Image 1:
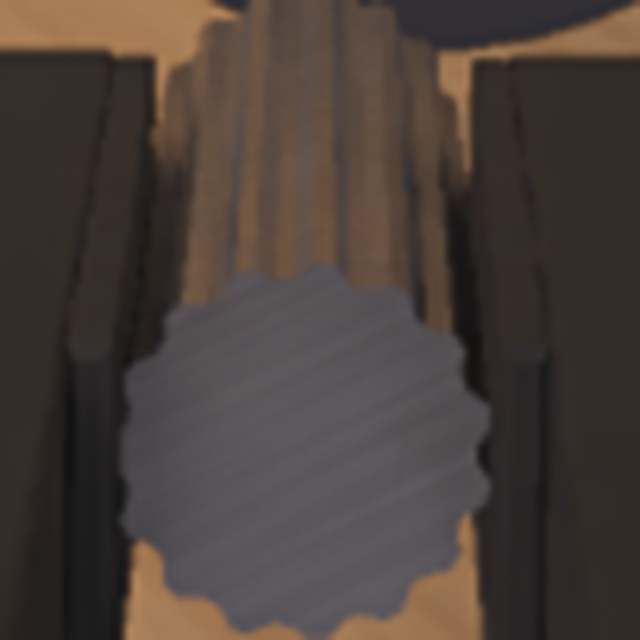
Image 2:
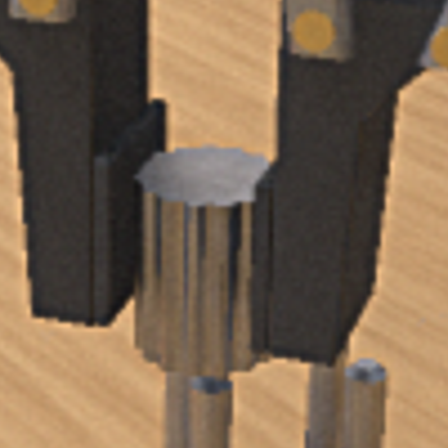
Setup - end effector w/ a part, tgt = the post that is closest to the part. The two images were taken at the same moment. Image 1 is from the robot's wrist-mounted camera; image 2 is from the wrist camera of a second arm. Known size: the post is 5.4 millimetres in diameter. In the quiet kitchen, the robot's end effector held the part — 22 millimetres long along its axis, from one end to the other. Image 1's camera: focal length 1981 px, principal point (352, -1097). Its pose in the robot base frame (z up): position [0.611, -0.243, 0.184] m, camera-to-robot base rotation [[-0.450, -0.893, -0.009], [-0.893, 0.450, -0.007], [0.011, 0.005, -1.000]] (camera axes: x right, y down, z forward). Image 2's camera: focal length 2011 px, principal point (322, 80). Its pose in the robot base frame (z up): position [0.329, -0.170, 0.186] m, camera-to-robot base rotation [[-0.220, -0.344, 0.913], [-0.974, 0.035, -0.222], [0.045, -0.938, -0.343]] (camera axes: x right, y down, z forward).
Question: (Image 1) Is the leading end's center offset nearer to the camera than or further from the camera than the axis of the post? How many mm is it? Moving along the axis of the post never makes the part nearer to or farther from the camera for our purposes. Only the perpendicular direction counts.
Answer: 1 mm further
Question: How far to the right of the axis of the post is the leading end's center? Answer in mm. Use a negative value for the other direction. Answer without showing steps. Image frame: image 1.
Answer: 0
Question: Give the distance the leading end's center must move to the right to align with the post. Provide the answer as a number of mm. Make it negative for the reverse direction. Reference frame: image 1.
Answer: 0
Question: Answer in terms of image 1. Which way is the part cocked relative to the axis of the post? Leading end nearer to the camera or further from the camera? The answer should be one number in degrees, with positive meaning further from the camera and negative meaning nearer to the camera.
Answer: -1
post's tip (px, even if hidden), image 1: (316, 63)
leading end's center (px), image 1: (307, 138)
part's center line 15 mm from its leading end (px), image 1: (303, 332)
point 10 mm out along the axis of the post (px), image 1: (314, 170)
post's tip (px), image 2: (211, 374)
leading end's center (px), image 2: (206, 341)
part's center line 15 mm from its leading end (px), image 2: (208, 231)
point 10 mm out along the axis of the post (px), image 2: (214, 301)
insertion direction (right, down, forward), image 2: [-0.04, 0.94, 0.34]
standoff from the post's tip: 5 mm
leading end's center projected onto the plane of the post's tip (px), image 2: (205, 378)
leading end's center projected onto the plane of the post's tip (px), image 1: (308, 85)
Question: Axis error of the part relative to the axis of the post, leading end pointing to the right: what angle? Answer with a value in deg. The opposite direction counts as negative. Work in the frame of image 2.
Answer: 0
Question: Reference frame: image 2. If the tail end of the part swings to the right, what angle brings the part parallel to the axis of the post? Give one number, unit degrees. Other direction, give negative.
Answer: 0
